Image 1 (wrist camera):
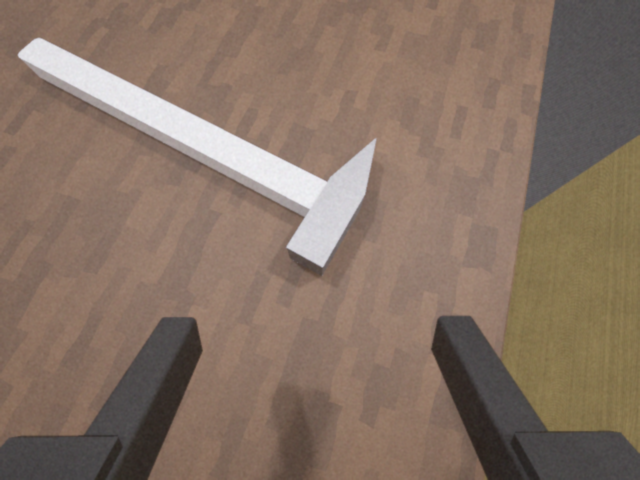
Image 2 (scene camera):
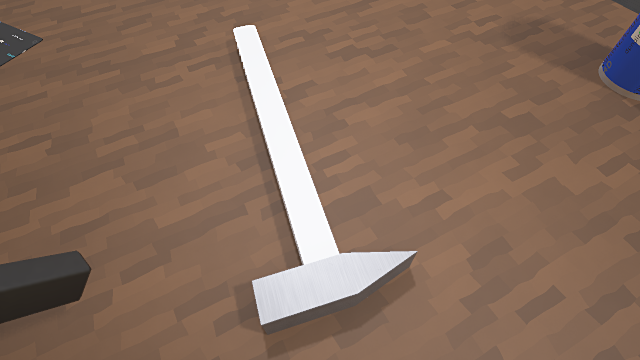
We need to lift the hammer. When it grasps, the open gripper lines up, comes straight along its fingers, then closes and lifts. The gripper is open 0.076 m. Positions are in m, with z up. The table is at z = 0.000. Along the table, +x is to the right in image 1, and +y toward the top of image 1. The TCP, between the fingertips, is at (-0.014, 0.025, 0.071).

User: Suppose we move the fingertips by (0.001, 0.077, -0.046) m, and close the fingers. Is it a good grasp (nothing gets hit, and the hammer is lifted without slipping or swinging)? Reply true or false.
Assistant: false
